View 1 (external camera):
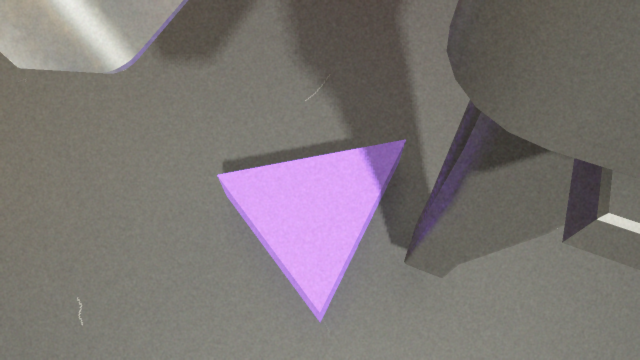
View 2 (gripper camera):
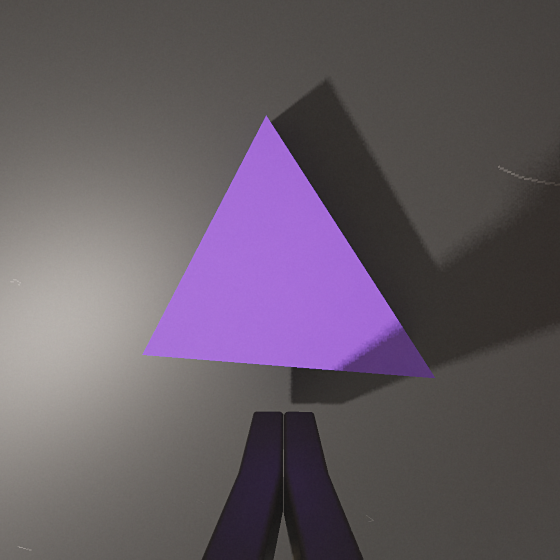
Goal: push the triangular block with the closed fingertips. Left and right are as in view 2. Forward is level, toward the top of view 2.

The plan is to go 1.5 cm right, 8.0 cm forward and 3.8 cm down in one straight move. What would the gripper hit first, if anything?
The triangular block
